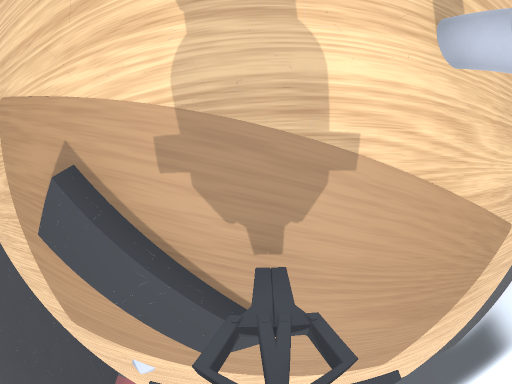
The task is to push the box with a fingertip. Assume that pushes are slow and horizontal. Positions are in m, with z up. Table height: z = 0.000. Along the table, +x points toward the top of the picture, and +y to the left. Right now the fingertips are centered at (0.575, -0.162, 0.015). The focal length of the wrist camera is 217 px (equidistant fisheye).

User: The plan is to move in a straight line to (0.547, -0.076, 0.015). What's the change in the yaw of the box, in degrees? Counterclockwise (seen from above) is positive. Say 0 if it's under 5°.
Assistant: 0

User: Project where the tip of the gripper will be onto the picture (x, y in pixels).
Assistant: (161, 291)

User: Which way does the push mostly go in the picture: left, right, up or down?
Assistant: left
